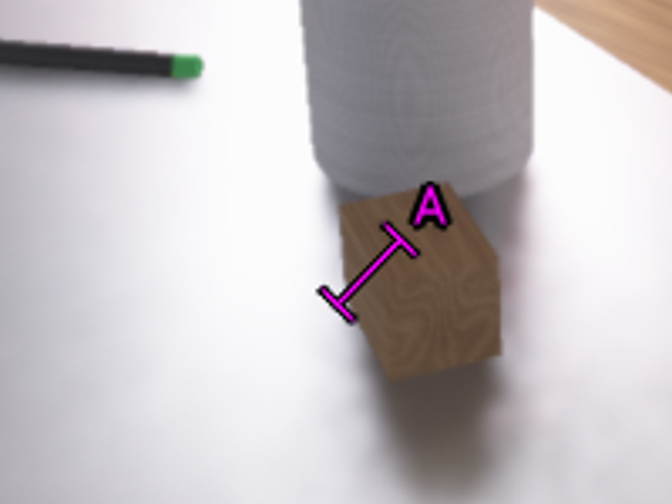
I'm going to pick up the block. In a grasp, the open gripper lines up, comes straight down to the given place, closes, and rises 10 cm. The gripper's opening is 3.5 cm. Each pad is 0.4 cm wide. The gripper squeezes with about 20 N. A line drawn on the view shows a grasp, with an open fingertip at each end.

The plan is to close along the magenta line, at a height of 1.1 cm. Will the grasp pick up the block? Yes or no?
No
